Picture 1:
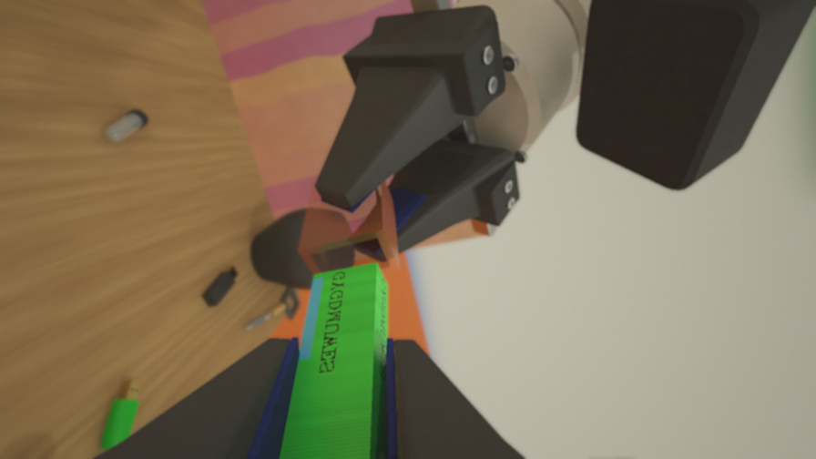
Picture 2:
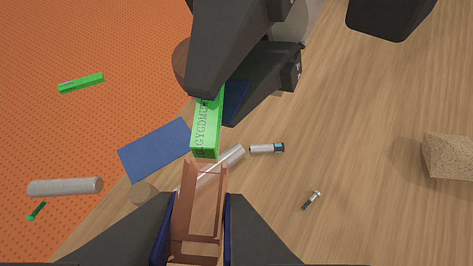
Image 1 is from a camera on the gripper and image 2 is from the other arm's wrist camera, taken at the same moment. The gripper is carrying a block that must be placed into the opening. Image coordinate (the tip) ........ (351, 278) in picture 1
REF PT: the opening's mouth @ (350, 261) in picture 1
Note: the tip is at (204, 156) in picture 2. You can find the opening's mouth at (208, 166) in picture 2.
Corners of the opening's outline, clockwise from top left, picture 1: (309, 255), (377, 237), (389, 266), (327, 282)
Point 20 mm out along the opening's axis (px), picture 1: (347, 328)
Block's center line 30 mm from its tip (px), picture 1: (339, 402)
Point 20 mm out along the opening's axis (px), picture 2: (215, 120)
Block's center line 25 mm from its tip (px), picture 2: (210, 104)
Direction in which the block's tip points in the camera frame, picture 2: [-0.04, 0.88, -0.47]
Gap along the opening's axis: 4.0 mm
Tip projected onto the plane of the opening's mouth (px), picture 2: (203, 166)
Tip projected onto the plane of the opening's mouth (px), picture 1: (352, 267)
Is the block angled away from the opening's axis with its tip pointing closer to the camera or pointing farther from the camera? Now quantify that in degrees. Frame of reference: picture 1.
Closer, 3°
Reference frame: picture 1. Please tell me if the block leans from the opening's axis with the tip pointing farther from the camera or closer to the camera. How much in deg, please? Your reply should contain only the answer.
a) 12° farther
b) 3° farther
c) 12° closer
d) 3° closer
d
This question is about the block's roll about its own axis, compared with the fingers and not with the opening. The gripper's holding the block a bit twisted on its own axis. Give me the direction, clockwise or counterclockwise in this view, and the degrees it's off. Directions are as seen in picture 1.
Counterclockwise, 19°
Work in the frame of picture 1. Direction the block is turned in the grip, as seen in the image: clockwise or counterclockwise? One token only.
counterclockwise
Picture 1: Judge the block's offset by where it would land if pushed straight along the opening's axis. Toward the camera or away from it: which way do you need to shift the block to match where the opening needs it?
Toward
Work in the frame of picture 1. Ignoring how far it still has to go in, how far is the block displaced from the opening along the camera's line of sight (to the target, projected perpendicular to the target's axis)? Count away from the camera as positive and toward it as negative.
+2.2 mm
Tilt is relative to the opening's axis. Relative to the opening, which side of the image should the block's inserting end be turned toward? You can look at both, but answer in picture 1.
Left
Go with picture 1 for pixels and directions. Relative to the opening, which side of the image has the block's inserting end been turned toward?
Right
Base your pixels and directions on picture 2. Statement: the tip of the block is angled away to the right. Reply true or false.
true
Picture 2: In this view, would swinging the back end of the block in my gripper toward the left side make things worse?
Yes
